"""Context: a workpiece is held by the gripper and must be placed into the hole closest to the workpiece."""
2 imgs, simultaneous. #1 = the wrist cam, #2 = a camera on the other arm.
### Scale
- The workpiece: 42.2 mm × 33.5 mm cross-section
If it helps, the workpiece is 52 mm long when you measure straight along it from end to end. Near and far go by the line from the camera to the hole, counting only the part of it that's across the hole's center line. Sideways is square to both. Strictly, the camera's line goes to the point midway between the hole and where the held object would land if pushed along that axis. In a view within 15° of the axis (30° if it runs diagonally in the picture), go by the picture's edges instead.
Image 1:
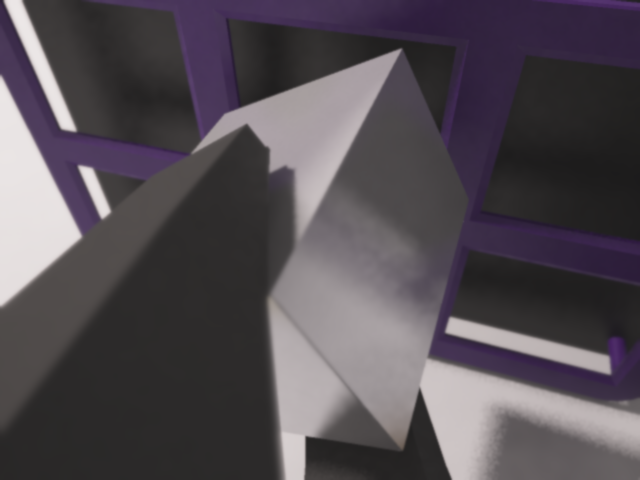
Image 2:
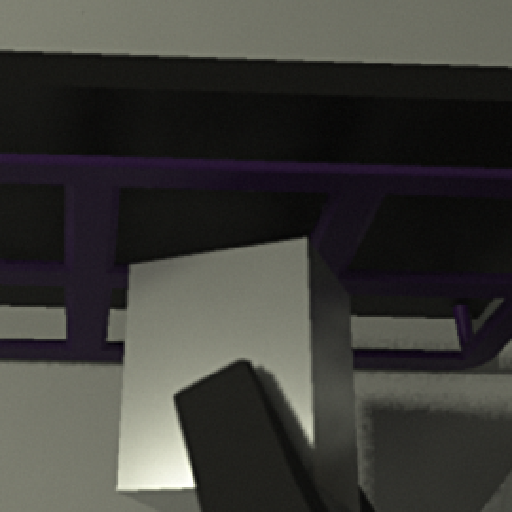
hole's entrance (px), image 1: (332, 120)
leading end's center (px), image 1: (342, 154)
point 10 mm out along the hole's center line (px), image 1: (318, 144)
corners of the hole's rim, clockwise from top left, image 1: (223, 20), (455, 49), (426, 206), (245, 170)
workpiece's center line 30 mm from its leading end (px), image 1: (285, 262)
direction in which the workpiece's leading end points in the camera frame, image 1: [0.36, -0.71, 0.61]
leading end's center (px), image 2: (241, 279)
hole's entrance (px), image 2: (215, 236)
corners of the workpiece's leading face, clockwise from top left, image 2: (129, 264), (307, 237), (349, 294), (187, 315)
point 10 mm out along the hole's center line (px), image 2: (217, 273)
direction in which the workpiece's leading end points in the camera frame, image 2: [0.06, -0.89, 0.46]
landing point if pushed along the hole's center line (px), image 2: (238, 237)
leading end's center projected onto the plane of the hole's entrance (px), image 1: (357, 125)
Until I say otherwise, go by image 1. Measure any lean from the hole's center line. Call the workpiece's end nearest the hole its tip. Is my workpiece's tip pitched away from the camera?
No.
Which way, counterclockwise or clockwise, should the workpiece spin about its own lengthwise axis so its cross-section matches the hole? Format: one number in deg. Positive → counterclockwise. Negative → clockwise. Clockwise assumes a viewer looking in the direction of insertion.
-29.1
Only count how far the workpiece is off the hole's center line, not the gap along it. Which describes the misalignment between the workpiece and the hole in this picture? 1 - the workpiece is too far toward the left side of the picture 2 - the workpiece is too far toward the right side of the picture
2
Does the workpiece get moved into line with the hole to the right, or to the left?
left
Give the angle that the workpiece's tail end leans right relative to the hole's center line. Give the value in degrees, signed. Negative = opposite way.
-1.2
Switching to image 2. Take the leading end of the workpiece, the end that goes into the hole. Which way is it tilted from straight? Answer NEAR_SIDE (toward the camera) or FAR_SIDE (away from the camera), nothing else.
NEAR_SIDE
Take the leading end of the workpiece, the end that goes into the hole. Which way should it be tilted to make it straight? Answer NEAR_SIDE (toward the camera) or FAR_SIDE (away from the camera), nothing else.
FAR_SIDE
